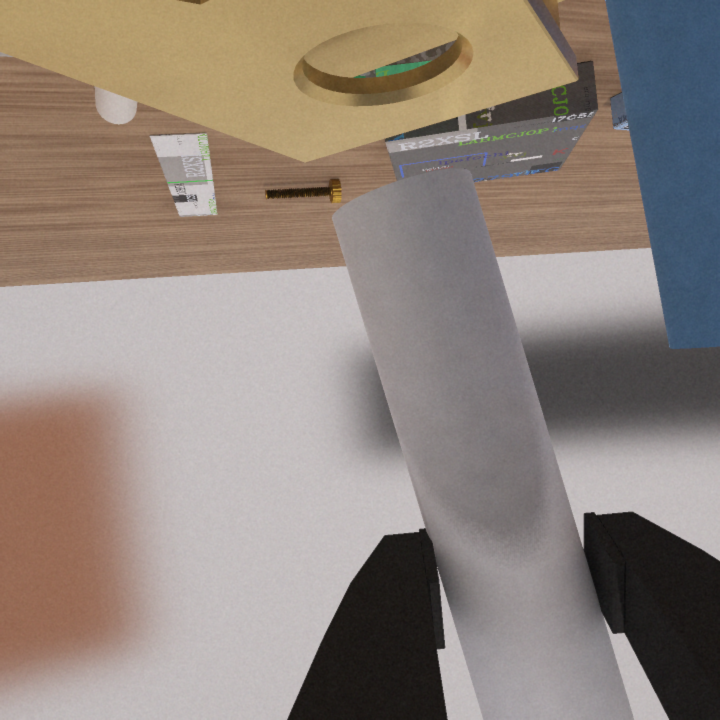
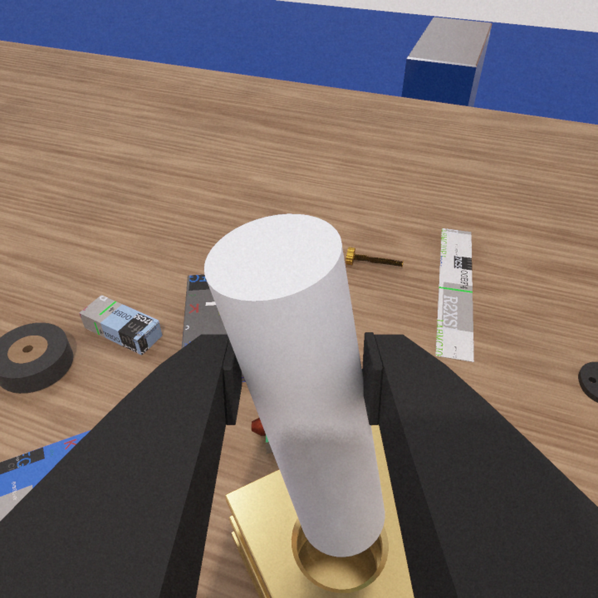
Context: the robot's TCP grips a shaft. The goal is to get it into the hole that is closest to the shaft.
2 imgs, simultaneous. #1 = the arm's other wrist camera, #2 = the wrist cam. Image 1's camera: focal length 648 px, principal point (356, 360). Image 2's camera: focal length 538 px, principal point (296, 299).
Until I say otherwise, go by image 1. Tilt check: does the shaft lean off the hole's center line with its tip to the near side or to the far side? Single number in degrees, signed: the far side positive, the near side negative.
-1

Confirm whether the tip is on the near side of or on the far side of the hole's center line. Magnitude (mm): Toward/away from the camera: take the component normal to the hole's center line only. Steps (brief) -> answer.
Image 1: tip at (400, 197), hole at (382, 70)
Image 2: tip at (342, 513), hole at (339, 541)
Let g be the gap along the axis, d the offset away from image 1's camera, and s the offset to the right in image 1
s ≈ 0.8 mm
In image 1 it looks 22.3 mm out along the axis: 0.92 g + 0.4 d = 22.3
In image 2 it looks 8.1 mm out along the axis: 0.4 g + 0.89 d - 0.21 s = 8.1
Solving: g = 25.1 mm, d = -2.0 mm
Answer: Near side, 2.0 mm

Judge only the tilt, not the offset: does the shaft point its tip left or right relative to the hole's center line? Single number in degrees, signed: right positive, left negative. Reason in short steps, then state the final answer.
Tip at (400, 197)
50 mm back along its center line: (476, 450)
If it were straight, that would be at (429, 460)
The difference has a component of 48.9 px right
At about 5.33 px/mm, that's 48.9 / 5.33 = 9.2 mm
Its rear end leans asin(9.2 / 50) = 11° that way, so its tip points left
Answer: -11
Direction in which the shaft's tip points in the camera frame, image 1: [-0.29, -0.96, -0.01]
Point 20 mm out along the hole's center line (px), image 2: (343, 514)
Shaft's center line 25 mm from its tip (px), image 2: (331, 472)
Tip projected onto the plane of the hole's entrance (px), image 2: (338, 547)
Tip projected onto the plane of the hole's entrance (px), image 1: (386, 64)

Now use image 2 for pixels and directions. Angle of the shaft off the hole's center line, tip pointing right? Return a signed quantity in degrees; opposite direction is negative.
11

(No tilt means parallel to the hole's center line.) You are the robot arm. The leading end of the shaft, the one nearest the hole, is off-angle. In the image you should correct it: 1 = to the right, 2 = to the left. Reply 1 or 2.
2
